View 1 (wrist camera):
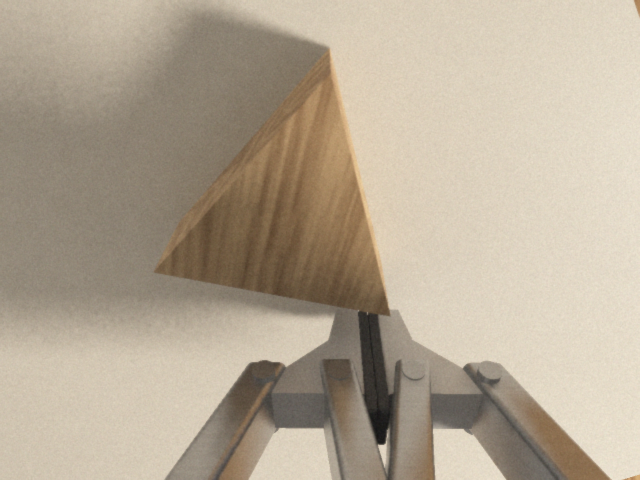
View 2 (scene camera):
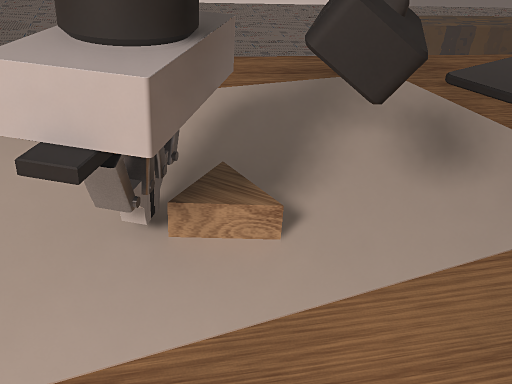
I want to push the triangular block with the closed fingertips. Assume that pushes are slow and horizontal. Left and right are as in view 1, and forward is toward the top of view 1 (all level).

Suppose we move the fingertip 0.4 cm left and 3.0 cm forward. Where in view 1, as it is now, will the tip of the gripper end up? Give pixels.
(355, 223)

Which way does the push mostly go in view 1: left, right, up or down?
up

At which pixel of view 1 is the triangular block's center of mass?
(293, 211)

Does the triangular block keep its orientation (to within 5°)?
No.

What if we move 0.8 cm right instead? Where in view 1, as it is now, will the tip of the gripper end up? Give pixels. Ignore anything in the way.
(396, 327)

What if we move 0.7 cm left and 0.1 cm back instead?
(337, 330)
